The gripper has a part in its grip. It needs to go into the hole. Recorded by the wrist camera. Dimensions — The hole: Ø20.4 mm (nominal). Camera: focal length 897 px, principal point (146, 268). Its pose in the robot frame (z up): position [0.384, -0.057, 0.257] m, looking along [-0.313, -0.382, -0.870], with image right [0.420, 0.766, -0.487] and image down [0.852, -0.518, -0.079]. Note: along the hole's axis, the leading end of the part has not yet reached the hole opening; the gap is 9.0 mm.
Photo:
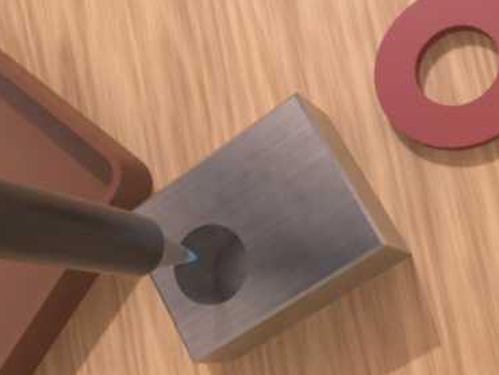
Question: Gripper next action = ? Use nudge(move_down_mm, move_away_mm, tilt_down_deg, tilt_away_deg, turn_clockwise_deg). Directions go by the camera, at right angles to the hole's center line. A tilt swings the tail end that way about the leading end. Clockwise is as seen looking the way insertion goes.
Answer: nudge(0.9, -0.2, 0, 0, 0)
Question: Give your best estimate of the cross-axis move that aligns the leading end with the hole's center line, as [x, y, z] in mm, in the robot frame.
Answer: [0.8, -0.5, 0.0]
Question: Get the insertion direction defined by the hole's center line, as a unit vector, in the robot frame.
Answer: [0.00, 0.00, -1.00]
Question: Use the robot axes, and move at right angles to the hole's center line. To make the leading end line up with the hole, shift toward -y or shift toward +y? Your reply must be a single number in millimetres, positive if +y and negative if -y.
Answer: -0.5
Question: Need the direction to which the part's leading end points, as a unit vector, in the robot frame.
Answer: [0.00, 0.00, -1.00]
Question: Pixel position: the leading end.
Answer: (193, 257)
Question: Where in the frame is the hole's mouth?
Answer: (209, 264)
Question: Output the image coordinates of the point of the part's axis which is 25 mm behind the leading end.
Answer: (142, 247)
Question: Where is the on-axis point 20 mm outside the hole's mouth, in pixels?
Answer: (172, 257)
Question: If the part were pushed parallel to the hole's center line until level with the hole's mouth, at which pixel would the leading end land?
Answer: (209, 260)
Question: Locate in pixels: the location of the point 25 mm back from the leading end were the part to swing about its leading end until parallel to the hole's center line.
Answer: (142, 247)
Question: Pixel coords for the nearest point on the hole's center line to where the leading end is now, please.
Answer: (193, 261)
